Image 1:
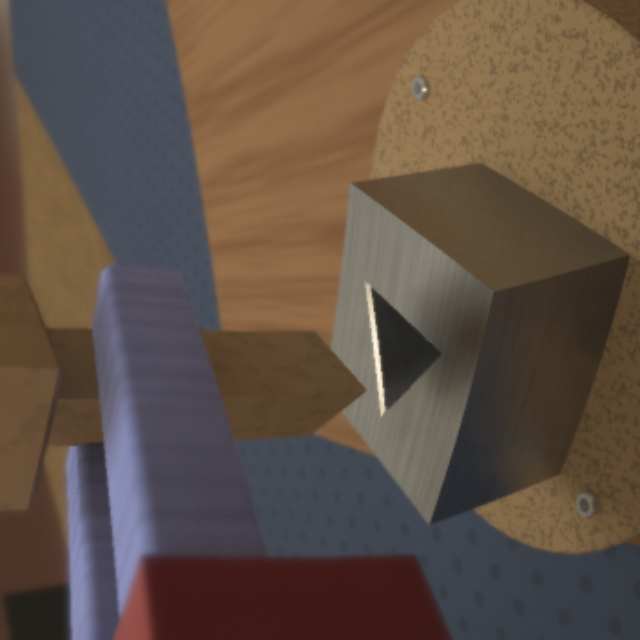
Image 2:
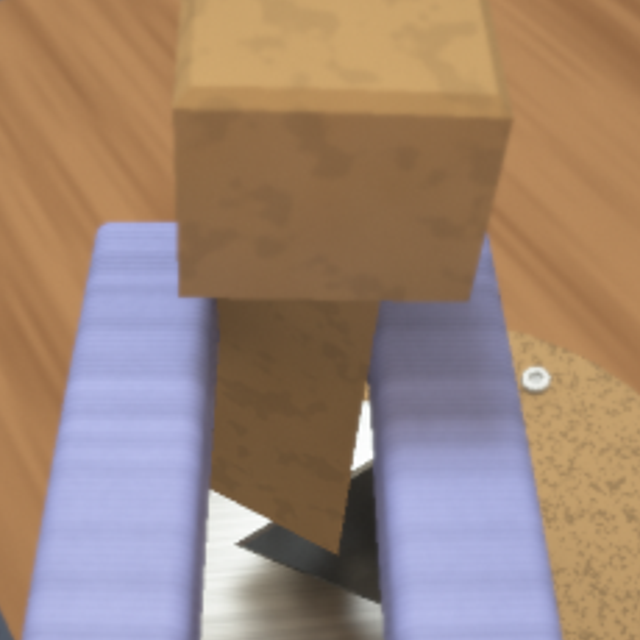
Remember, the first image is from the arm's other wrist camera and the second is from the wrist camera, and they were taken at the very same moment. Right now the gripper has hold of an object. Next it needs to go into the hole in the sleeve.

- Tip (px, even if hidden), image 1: (335, 385)
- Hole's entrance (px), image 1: (394, 350)
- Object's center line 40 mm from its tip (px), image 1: (65, 390)
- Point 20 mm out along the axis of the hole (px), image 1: (272, 379)
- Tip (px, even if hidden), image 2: (291, 494)
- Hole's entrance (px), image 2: (339, 533)
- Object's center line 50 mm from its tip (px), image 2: (324, 148)
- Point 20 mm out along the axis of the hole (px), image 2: (310, 436)
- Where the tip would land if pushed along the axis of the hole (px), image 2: (306, 536)
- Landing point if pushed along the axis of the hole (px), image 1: (390, 371)
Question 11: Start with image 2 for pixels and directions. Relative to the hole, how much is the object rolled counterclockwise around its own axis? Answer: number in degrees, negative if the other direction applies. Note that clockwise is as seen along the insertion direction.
-1
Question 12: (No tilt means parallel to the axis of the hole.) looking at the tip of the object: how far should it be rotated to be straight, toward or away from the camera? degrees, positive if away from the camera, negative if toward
-4°
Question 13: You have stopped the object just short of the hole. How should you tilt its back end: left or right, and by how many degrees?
Left, 12°
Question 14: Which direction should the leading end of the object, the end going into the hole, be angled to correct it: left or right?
right
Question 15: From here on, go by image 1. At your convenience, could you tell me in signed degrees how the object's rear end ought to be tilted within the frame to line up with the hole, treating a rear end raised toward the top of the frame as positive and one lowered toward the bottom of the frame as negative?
-9°
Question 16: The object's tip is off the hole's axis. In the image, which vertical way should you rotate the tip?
Up
